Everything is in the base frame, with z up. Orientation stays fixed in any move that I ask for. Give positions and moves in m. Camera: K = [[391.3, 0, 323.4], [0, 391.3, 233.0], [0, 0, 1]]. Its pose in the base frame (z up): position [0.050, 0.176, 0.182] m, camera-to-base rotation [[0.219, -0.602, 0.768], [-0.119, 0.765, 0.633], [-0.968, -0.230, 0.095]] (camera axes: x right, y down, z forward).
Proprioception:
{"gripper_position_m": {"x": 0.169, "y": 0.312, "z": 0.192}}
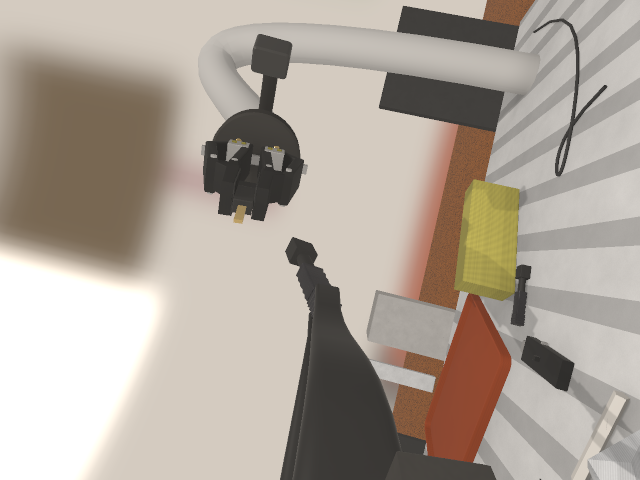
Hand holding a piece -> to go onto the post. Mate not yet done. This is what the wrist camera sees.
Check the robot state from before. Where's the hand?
{"x": 0.169, "y": 0.312, "z": 0.192}

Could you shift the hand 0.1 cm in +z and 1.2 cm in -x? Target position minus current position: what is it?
{"x": -0.012, "y": 0.000, "z": 0.001}

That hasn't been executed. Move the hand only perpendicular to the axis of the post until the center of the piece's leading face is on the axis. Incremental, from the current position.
{"x": -0.007, "y": -0.010, "z": 0.035}
